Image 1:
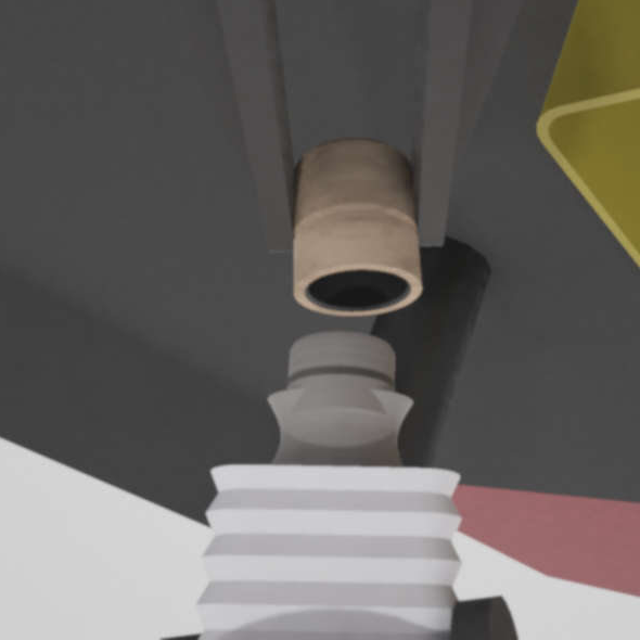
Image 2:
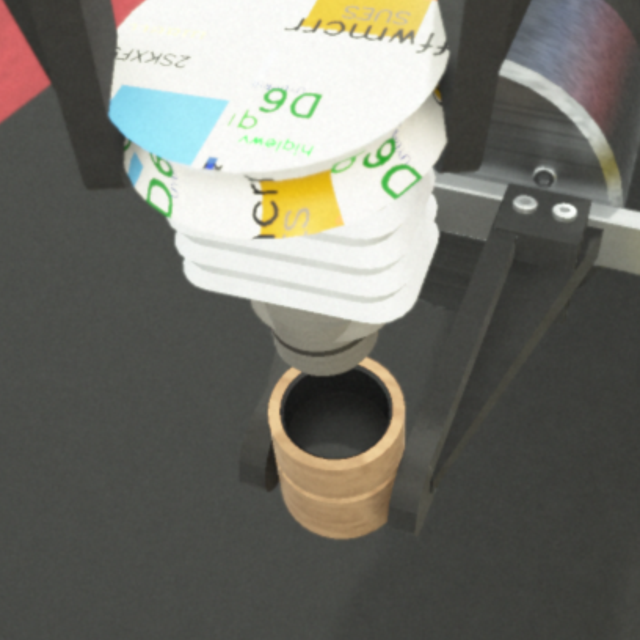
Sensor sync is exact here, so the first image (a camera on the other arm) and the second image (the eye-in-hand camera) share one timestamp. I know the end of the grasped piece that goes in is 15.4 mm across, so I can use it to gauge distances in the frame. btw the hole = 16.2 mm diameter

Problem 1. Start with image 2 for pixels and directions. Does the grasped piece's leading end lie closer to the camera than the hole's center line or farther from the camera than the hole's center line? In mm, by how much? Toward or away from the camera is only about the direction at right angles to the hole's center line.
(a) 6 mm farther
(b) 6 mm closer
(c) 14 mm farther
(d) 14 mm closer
a
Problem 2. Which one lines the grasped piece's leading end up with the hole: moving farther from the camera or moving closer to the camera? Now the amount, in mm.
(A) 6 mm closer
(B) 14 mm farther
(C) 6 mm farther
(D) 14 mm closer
A
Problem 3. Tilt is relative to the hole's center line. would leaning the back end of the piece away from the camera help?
no
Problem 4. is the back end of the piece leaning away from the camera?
yes
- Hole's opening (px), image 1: (358, 292)
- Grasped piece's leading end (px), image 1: (342, 349)
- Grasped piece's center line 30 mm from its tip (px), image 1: (333, 568)
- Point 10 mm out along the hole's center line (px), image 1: (360, 351)
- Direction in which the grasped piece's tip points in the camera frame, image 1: [0.02, -0.89, 0.46]
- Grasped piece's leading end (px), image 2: (326, 334)
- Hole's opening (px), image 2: (336, 408)
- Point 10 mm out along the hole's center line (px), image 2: (332, 371)
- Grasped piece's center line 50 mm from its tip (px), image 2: (276, 67)
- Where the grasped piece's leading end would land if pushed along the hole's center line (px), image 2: (330, 377)
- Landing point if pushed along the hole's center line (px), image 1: (340, 279)
